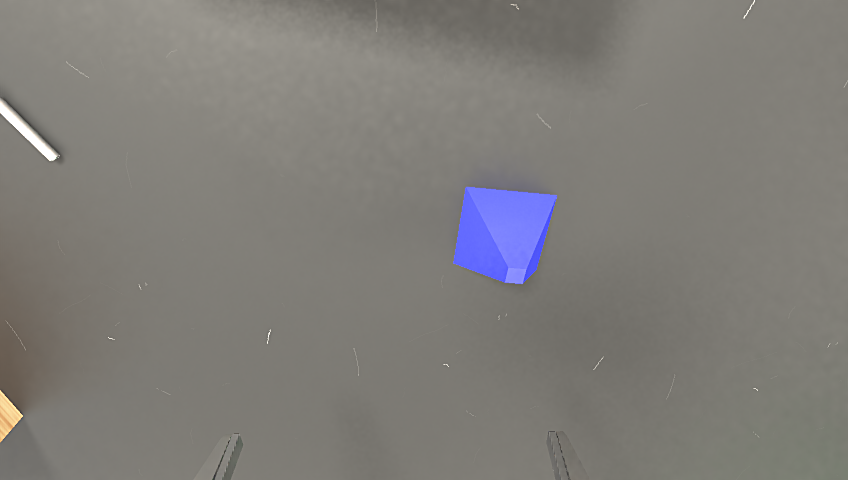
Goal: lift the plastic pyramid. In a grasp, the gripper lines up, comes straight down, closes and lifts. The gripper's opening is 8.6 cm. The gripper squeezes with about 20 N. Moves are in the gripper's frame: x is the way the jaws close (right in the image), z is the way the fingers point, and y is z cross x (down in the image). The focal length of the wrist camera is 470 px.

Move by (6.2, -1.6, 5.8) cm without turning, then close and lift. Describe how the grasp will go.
It's held firmly, and lifts cleanly.

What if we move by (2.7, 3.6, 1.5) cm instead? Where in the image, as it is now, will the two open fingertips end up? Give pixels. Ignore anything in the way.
(356, 465) and (603, 463)

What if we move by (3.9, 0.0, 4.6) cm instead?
(389, 325) and (625, 323)
